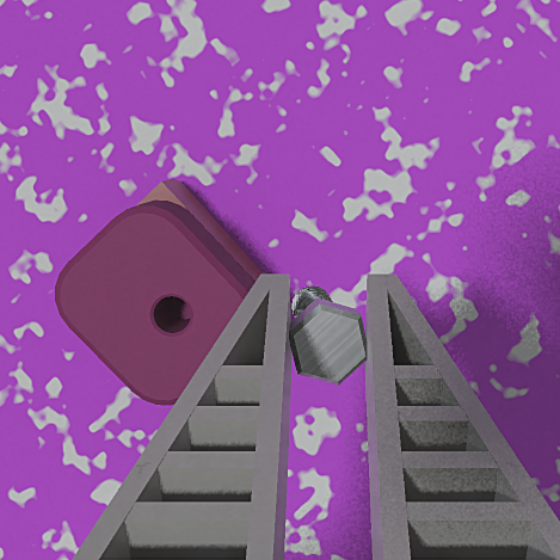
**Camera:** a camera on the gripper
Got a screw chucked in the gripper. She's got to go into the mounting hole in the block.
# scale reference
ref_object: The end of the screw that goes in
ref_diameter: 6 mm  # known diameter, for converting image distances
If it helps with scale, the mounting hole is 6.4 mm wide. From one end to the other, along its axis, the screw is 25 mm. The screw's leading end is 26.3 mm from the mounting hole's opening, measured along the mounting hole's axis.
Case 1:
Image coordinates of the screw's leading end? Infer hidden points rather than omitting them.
(311, 305)
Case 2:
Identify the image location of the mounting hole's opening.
(171, 315)
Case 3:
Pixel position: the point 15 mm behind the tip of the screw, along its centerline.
(321, 327)
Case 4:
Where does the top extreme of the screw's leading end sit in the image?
(311, 285)
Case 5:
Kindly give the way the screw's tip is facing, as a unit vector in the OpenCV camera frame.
[-0.10, -0.23, 0.97]
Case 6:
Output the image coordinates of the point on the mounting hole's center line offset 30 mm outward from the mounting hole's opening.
(141, 349)
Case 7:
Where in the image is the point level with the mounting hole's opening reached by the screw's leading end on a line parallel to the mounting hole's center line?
(314, 281)
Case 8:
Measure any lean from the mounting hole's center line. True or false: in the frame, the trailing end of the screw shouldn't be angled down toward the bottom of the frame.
True
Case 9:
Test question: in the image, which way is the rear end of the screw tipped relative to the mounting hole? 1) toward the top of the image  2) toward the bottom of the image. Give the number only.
2
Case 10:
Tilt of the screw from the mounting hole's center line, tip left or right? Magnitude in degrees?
6° left
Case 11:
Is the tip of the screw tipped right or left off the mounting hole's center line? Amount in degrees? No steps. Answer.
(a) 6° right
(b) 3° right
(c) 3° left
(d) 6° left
d
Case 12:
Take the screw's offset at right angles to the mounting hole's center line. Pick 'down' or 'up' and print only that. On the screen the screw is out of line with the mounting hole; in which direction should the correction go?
down
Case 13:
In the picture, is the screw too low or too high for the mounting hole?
It's too high in the picture.
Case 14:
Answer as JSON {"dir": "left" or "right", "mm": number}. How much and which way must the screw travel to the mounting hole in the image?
{"dir": "left", "mm": 24.4}
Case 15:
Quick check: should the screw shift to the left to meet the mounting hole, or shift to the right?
It should shift to the left.
